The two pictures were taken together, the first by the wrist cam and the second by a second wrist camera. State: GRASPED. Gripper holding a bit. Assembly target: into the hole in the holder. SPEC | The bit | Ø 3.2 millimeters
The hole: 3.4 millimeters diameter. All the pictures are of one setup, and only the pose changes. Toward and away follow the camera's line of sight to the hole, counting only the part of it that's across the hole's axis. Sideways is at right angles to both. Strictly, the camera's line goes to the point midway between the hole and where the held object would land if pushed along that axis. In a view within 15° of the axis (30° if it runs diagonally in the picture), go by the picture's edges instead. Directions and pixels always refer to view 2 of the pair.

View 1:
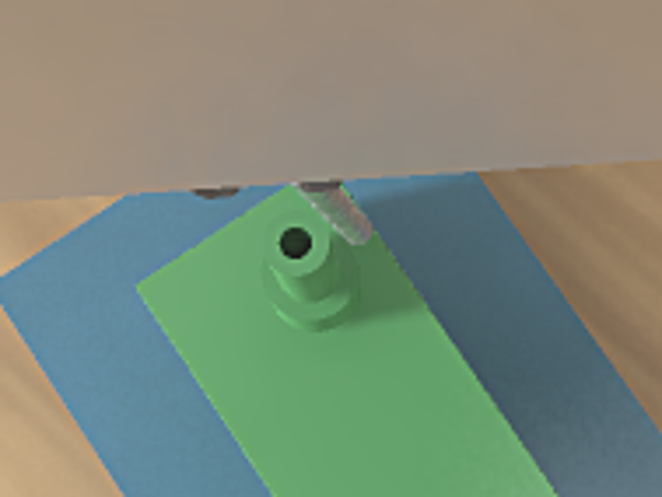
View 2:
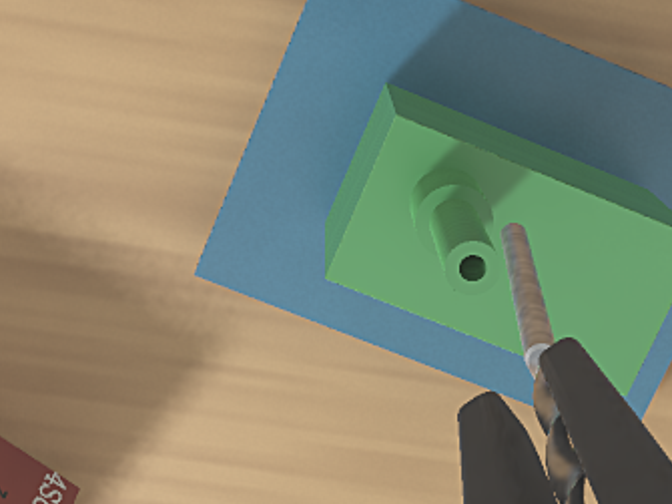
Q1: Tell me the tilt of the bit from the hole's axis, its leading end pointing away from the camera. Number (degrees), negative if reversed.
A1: -2

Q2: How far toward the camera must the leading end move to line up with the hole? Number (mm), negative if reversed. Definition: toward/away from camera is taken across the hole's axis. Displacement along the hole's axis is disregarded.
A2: -2.0

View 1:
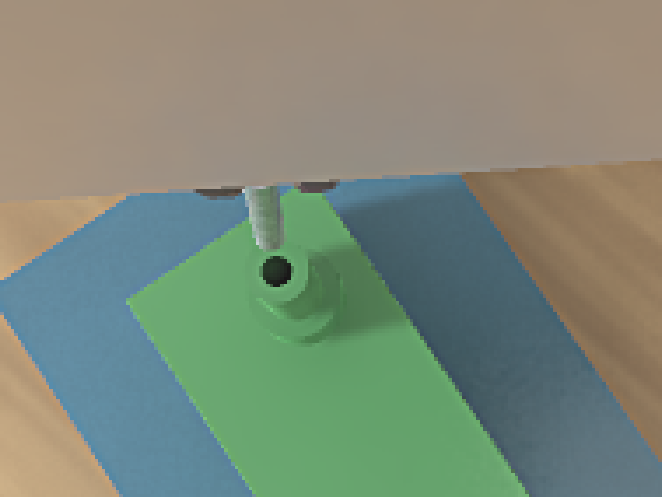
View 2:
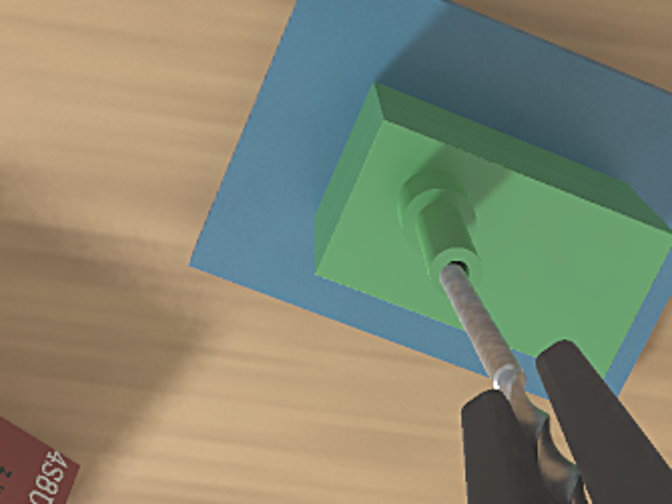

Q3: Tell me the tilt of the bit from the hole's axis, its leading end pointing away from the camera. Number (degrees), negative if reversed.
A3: 4

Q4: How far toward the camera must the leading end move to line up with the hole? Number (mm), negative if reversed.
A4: -2.7

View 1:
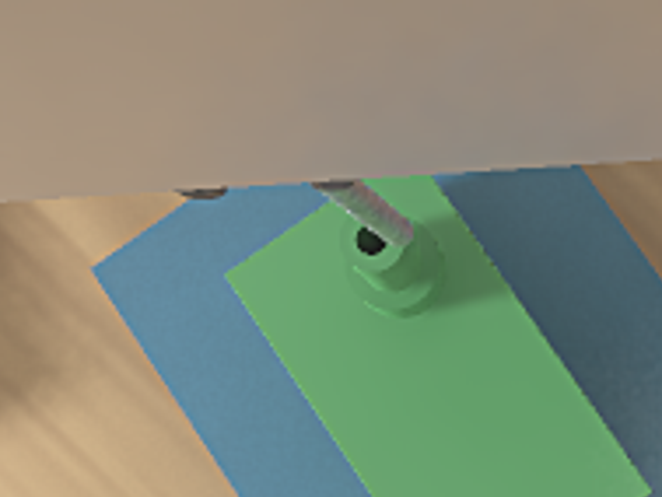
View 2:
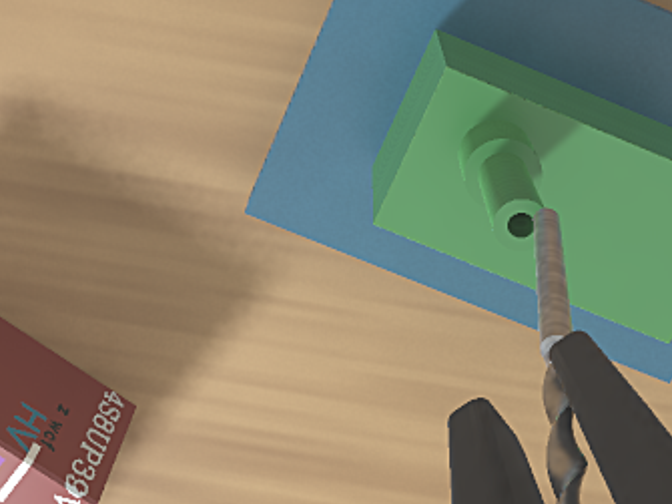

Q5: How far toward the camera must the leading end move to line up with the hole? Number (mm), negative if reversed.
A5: -0.8

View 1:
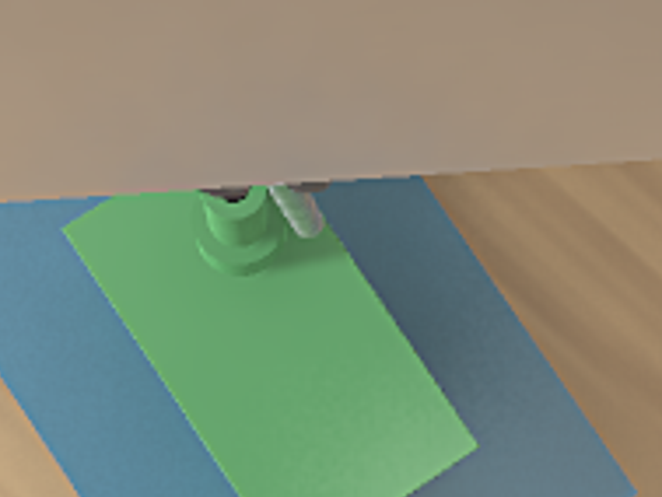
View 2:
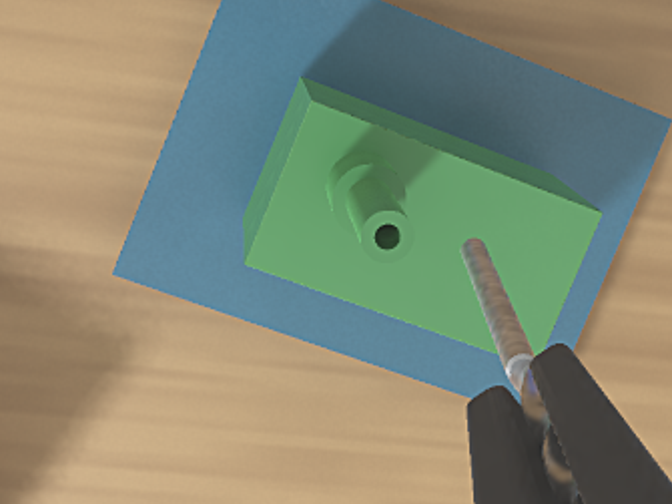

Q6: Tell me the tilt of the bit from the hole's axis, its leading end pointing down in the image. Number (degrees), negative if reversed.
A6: -5

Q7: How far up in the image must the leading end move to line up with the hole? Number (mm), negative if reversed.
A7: -0.2

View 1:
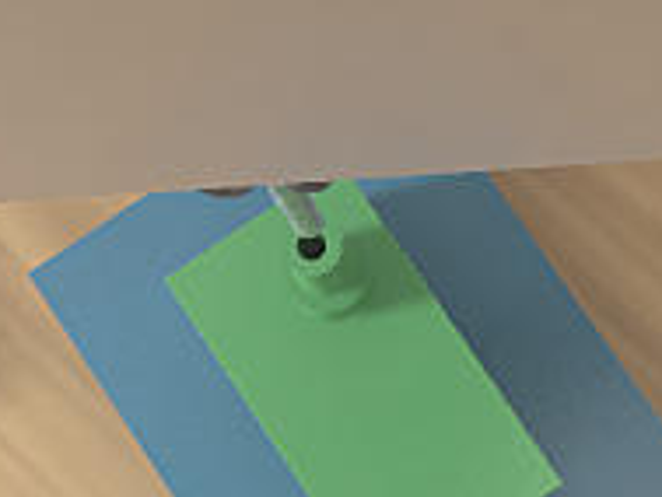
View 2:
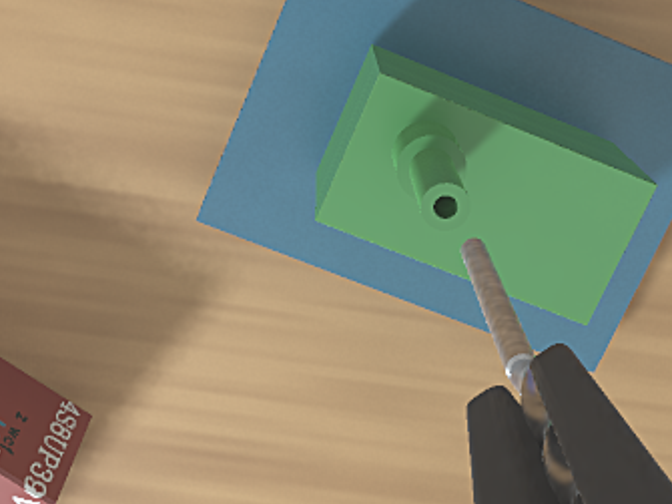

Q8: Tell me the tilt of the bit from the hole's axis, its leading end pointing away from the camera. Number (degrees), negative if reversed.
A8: -1
